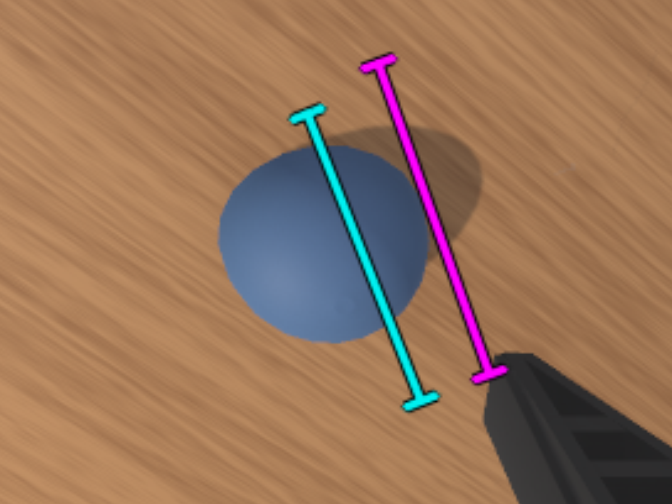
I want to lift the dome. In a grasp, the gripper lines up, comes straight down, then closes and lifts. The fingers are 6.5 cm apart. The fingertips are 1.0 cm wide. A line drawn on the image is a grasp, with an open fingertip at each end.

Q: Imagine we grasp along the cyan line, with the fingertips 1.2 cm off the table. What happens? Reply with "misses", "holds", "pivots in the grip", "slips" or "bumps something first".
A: slips
